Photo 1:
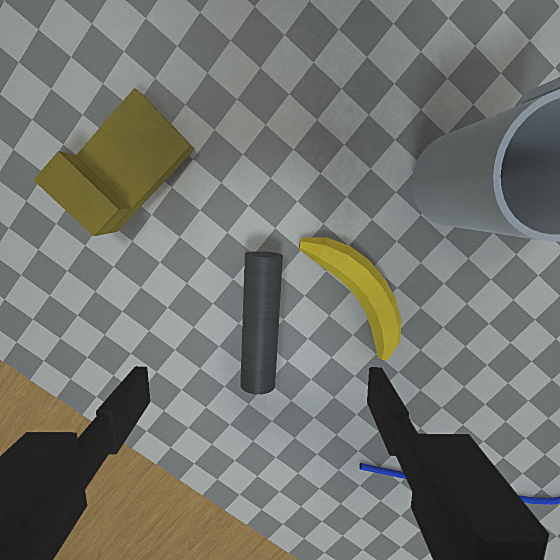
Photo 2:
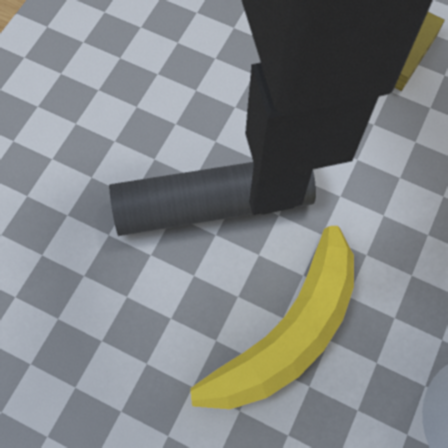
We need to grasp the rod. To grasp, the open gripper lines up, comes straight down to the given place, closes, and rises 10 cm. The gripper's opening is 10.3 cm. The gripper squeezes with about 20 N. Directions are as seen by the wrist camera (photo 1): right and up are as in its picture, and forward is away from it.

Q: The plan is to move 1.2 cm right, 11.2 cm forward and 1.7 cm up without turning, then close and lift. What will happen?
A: It's held firmly, and lifts cleanly.

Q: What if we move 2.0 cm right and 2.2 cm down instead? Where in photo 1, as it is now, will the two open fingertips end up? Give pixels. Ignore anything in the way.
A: (191, 431) and (410, 432)

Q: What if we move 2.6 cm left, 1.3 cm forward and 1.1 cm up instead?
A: (108, 354) and (310, 355)

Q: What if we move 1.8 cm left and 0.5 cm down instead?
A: (110, 394) and (329, 395)

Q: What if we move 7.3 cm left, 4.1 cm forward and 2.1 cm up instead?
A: (52, 328) and (227, 328)

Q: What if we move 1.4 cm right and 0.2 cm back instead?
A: (178, 385) and (398, 386)

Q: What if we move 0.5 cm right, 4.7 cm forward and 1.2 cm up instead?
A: (187, 341) and (357, 341)
